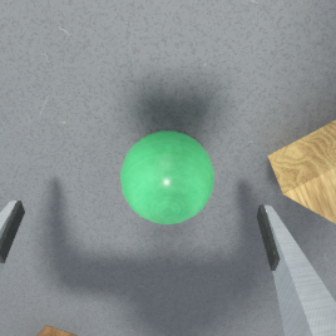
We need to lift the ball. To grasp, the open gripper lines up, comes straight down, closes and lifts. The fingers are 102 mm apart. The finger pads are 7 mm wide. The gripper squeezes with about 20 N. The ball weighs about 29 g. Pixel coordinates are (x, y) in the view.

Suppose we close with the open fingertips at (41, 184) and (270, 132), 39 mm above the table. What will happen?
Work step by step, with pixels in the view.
Way in: clear.
Between the pads: nothing. They close 4 mm to the side of it.
Answer: The fingers miss it, and close on air.
